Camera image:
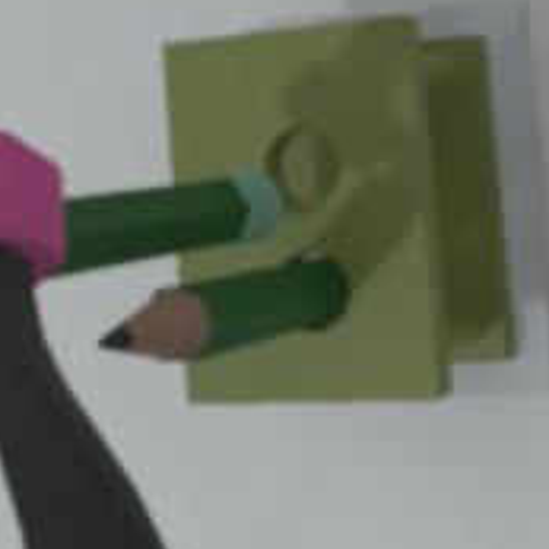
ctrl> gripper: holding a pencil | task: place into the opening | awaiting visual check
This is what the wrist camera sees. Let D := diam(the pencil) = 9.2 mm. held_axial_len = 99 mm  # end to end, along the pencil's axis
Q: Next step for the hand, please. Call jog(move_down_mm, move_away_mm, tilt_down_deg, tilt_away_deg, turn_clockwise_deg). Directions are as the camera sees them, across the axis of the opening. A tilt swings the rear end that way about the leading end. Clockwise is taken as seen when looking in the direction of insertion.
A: jog(-4.8, -3.3, -2, -4, 0)
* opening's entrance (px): [301, 166]
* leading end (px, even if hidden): [254, 205]
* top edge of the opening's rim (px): [299, 126]
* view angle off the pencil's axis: 27°
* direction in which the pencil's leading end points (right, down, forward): [0.46, 0.04, 0.88]
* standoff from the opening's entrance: 9.6 mm
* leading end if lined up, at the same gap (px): [276, 167]
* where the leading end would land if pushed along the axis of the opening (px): [281, 203]
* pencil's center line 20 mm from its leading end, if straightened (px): [190, 211]
